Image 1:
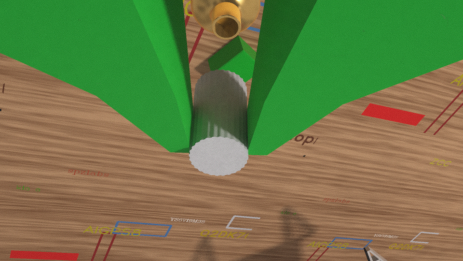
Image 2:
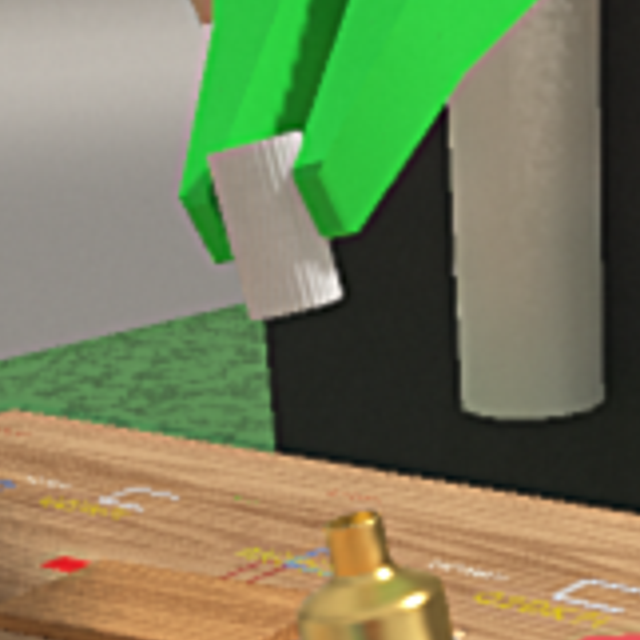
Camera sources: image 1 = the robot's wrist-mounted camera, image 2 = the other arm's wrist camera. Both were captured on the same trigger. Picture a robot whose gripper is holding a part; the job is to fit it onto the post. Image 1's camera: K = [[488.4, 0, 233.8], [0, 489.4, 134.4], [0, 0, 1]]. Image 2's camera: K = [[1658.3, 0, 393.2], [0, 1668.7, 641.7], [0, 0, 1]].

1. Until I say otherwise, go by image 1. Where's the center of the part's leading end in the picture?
(220, 90)

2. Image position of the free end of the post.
(226, 27)

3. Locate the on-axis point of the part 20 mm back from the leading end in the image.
(219, 132)

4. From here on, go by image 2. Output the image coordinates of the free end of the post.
(351, 519)

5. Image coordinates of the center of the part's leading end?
(295, 307)

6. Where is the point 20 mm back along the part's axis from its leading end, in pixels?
(267, 199)

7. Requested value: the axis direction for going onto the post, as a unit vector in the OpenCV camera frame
[0.21, 0.93, 0.30]

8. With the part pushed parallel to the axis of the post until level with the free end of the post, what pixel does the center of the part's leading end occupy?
(342, 517)

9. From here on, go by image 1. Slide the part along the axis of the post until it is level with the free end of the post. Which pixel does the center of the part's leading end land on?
(219, 22)

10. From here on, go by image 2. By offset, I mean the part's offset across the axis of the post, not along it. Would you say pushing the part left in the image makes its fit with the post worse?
Yes

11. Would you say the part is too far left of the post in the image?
Yes

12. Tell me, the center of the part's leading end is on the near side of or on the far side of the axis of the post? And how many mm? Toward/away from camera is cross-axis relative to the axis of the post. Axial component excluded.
far side, 4 mm

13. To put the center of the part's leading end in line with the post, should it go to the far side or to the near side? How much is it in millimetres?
near side, 4 mm
